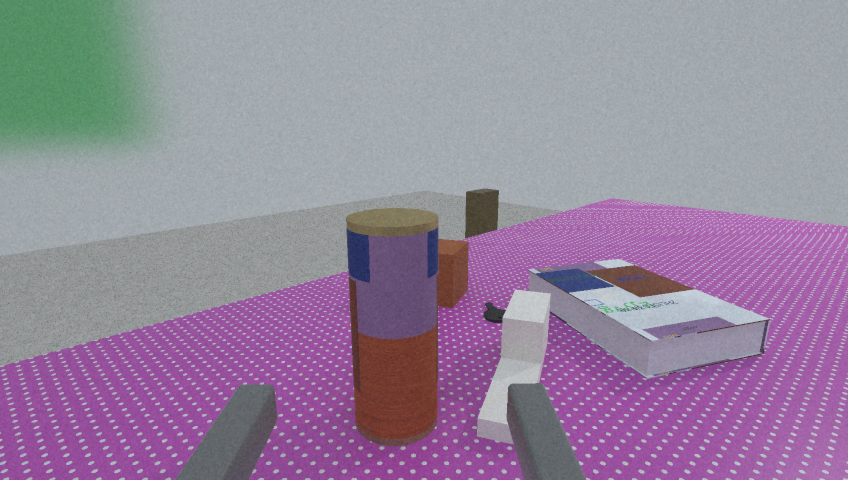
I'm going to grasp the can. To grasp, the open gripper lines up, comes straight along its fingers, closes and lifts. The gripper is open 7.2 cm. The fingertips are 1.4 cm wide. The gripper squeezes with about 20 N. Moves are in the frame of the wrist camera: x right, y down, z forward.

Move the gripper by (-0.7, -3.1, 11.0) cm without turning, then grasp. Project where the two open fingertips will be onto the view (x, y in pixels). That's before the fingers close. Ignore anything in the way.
(327, 275) and (459, 275)

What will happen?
It slips out as the fingers close.

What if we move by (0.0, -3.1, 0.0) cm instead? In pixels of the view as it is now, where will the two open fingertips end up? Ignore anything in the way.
(277, 304) and (506, 303)

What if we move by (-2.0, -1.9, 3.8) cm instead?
(256, 319) and (438, 319)

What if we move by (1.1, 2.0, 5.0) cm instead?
(339, 408) and (510, 407)

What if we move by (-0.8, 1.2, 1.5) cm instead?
(269, 420) and (476, 419)

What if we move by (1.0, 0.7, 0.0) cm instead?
(308, 424) and (537, 423)

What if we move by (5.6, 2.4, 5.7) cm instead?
(447, 411) and (612, 410)
